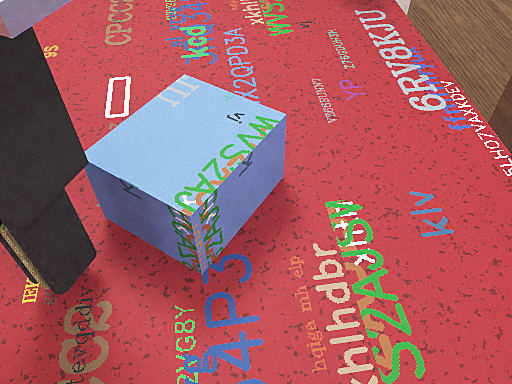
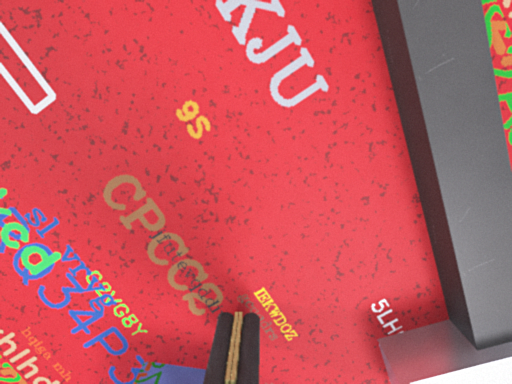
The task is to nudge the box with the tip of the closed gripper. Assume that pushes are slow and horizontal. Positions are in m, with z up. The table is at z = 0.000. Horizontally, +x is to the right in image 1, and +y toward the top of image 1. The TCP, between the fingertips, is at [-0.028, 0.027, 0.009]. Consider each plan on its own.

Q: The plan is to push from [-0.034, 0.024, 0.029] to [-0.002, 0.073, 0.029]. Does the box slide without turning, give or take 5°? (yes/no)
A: no

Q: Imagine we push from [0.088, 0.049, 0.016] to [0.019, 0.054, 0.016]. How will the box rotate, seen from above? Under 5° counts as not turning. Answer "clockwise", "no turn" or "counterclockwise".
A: clockwise

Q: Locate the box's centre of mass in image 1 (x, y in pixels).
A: [192, 167]
